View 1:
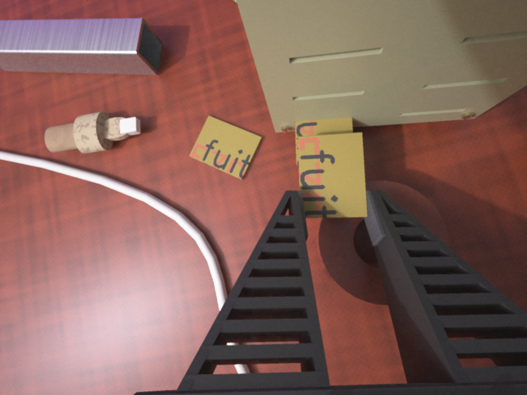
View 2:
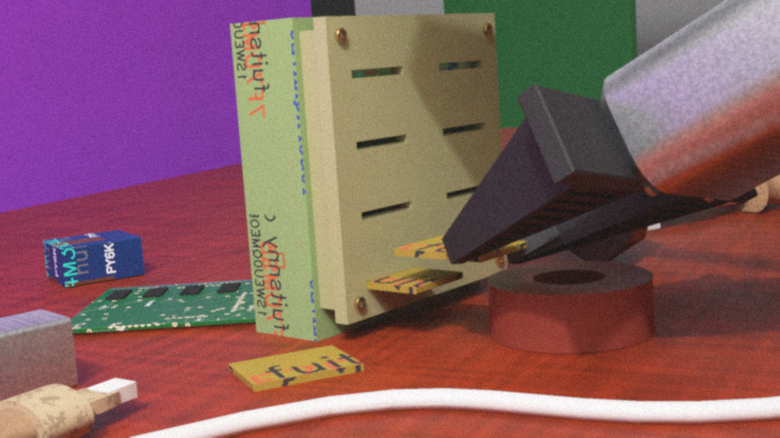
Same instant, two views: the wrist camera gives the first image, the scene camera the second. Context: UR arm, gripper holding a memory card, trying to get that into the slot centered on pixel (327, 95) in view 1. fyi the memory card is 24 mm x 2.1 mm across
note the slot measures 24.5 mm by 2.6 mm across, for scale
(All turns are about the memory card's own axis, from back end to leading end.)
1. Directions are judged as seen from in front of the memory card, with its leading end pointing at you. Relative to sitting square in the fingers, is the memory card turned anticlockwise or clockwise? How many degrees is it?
11 degrees clockwise
